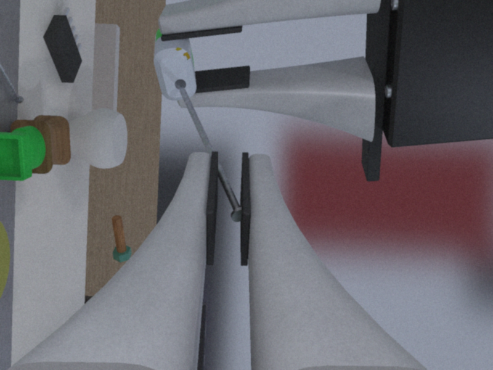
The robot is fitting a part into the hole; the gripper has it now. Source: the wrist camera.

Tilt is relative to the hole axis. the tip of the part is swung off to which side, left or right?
left
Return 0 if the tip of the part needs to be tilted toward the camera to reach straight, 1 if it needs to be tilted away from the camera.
1
